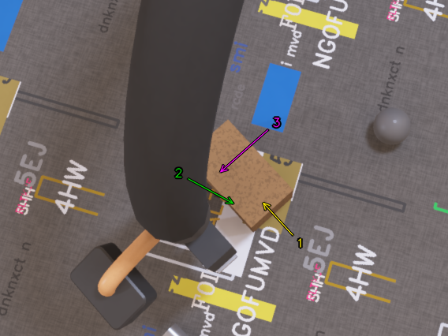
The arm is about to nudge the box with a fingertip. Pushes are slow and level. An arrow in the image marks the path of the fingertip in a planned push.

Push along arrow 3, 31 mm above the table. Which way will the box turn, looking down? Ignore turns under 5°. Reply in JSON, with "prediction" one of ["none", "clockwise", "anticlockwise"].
{"prediction": "anticlockwise"}
